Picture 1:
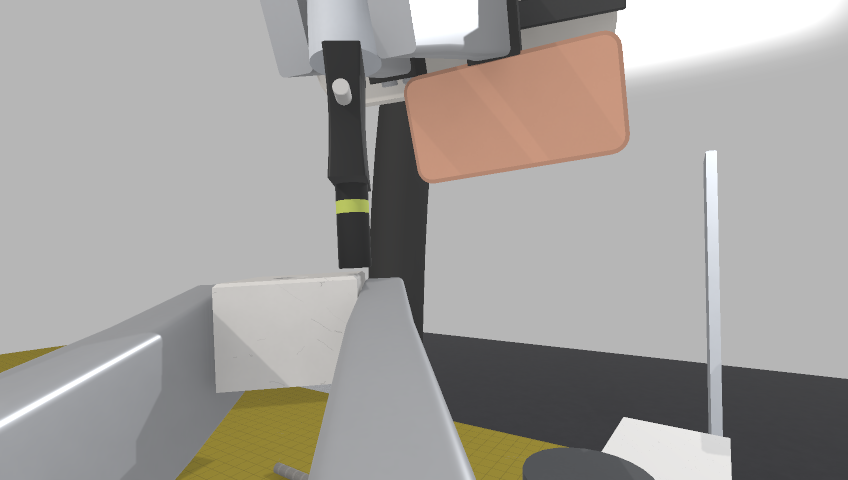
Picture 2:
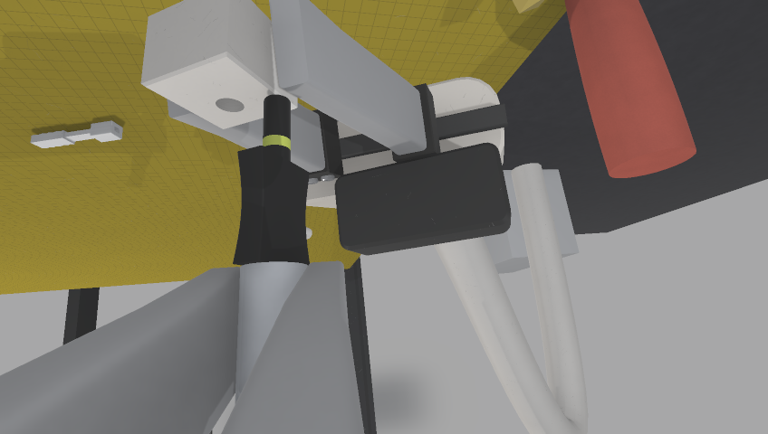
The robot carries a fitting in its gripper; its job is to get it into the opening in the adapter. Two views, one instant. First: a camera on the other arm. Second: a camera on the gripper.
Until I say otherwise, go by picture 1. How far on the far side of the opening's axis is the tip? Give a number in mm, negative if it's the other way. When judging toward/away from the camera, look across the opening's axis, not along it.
-3.5
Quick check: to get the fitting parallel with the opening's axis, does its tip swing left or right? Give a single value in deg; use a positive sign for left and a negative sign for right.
0
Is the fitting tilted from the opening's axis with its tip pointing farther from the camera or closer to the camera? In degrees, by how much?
0°
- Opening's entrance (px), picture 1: (291, 277)
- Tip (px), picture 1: (355, 267)
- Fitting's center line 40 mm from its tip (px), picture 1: (344, 33)
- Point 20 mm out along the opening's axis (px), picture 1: (285, 160)
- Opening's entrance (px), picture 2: (230, 105)
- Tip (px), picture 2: (277, 101)
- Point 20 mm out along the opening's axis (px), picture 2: (225, 193)
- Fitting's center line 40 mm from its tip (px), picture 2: (274, 295)
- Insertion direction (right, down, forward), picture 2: [-0.05, -0.97, 0.25]
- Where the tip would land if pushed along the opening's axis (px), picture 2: (277, 96)
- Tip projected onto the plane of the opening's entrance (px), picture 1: (355, 274)
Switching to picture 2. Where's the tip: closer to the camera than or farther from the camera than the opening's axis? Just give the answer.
Closer
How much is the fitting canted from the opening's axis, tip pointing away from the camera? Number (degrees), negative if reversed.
1
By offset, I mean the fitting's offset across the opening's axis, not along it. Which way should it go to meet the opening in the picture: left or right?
Left
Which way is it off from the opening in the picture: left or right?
Right
